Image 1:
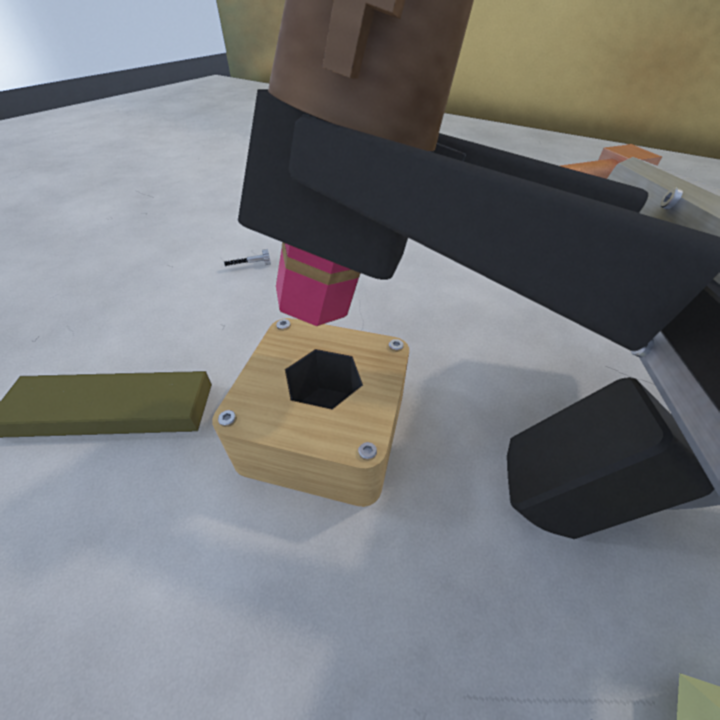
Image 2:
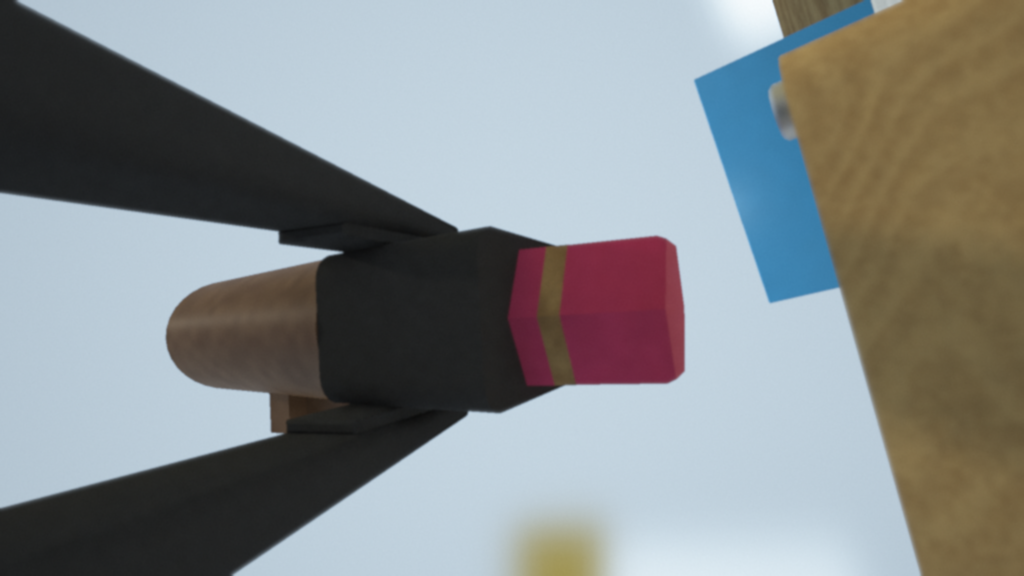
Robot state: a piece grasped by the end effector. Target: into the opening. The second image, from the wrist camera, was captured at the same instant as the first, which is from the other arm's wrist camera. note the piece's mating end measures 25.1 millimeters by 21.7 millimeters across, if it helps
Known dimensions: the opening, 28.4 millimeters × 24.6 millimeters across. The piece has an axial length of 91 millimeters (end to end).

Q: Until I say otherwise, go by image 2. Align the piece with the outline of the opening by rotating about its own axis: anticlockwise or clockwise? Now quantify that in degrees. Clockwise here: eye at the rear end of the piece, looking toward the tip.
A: 2° anticlockwise

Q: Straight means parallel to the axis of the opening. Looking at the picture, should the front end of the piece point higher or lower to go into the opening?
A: higher

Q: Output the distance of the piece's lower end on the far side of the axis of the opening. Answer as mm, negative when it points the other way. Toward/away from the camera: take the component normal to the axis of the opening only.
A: 5.4

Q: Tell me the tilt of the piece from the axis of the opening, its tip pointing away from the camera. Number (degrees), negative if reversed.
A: 13

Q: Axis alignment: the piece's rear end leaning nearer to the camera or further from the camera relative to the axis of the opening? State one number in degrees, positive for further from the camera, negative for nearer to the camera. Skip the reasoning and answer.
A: -13
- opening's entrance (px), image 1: (323, 377)
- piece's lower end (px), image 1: (310, 303)
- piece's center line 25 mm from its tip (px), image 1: (327, 230)
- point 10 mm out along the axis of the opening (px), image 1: (321, 357)
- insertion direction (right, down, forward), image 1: [-0.01, 0.68, 0.73]
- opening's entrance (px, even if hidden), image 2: (877, 323)
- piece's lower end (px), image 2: (676, 308)
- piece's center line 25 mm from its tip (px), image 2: (526, 317)
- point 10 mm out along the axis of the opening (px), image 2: (791, 339)
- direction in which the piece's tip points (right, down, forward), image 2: [0.93, -0.07, -0.37]
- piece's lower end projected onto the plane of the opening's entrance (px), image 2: (863, 263)
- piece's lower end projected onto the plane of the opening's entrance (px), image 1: (316, 358)

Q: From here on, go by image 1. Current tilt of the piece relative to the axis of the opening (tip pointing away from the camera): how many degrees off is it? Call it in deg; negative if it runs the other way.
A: -4

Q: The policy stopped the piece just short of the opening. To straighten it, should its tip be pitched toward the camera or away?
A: Its tip should be pitched away from the camera.
